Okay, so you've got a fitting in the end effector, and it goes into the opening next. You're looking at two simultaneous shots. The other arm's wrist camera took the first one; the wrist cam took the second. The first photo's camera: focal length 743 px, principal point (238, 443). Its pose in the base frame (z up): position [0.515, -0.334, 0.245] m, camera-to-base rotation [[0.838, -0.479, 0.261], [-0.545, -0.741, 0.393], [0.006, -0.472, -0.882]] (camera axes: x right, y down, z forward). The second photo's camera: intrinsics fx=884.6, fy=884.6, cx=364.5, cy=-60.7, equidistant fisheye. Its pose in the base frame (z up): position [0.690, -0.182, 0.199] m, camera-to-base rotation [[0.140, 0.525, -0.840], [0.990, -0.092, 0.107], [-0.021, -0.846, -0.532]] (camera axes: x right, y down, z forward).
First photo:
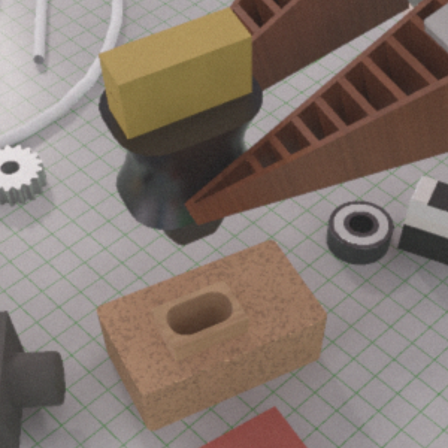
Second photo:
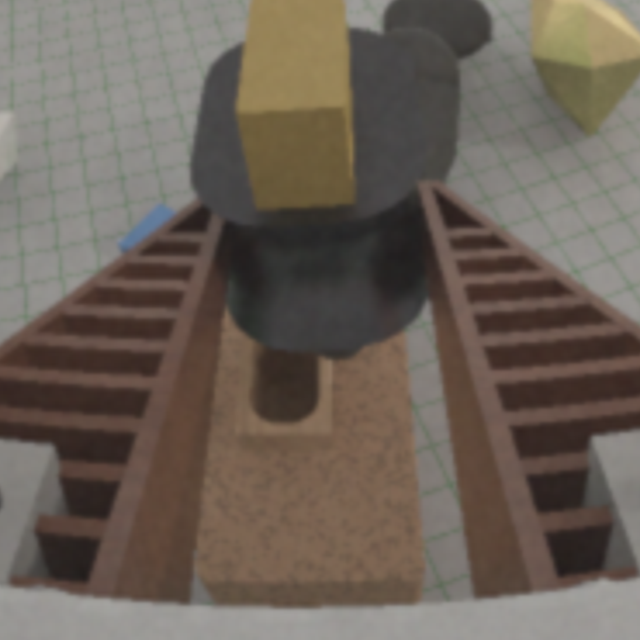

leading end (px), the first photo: (194, 230)
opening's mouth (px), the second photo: (284, 374)
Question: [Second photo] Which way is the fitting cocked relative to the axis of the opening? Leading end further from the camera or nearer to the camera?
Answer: nearer
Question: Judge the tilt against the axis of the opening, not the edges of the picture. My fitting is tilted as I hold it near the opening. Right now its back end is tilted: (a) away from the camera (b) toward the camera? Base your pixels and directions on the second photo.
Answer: a
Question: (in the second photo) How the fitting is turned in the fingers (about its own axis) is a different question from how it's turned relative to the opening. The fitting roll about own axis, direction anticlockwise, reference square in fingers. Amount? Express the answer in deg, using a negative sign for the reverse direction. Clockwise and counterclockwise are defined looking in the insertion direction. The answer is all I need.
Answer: -0.1
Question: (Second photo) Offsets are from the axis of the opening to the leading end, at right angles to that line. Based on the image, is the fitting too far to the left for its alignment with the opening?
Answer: No
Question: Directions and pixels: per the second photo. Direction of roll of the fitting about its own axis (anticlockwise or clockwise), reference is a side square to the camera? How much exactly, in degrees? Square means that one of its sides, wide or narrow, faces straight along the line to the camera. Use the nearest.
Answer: 6.1° clockwise
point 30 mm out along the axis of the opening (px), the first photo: (196, 254)
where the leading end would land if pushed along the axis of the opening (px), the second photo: (344, 393)
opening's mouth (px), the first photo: (199, 313)
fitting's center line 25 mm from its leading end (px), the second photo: (325, 236)
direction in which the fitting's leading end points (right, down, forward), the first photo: [0.02, 0.42, 0.91]
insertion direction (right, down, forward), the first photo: [-0.01, 0.47, 0.88]
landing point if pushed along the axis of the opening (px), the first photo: (197, 283)
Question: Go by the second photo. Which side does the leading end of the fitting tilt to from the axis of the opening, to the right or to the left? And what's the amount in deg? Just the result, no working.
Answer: 2.3° right
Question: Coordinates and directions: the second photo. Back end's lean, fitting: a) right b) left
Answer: b
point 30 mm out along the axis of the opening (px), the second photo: (270, 294)
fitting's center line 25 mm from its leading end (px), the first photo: (188, 173)
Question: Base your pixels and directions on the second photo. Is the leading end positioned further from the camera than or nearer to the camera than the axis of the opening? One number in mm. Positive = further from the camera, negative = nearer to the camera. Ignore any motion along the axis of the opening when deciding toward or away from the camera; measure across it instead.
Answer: -6.4
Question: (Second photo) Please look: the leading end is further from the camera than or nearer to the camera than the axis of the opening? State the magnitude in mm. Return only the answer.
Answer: 6.4 mm nearer
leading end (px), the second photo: (338, 324)
